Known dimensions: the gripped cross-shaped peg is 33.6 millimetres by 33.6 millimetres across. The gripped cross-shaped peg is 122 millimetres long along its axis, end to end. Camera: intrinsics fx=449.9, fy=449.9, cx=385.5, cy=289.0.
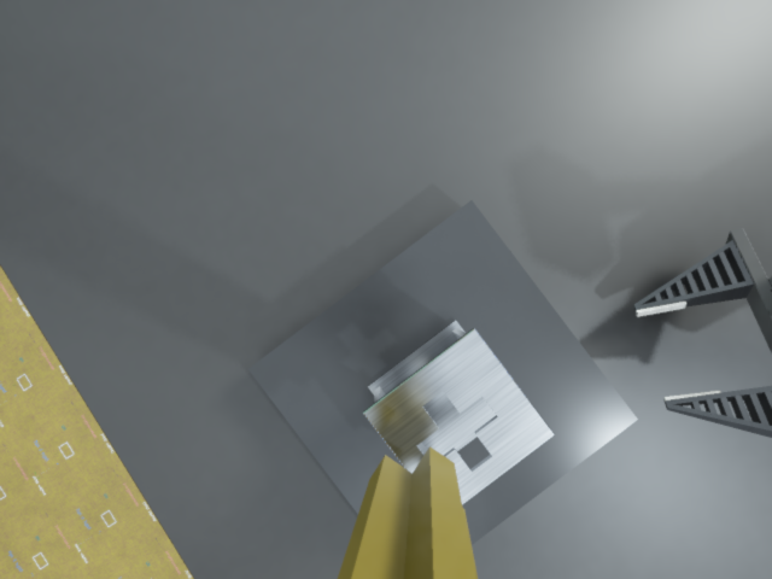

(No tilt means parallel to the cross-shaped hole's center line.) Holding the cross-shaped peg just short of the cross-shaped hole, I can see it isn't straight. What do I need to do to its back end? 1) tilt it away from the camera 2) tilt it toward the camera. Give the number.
1
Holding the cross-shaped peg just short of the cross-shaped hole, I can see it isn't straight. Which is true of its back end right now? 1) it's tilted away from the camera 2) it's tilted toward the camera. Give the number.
2
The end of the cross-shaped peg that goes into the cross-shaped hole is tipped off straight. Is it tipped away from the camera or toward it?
away
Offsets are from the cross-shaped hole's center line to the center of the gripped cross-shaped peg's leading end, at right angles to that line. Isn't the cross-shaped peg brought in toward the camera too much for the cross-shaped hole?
No
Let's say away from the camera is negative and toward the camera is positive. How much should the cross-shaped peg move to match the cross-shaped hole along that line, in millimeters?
+8.8 mm
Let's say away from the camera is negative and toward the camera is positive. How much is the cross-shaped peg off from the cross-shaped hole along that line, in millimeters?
-8.8 mm
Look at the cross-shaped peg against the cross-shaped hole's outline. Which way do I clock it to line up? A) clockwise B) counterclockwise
A
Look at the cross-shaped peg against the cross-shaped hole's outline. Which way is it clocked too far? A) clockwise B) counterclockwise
B
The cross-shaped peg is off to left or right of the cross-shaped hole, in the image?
Left
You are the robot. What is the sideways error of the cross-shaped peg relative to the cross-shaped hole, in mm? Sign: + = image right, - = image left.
-21.8 mm
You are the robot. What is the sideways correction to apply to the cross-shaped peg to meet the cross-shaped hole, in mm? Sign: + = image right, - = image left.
+21.8 mm
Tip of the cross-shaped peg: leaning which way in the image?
Right
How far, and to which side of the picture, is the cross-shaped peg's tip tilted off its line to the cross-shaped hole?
4° to the right
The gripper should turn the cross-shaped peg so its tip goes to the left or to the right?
So the tip goes to the left.
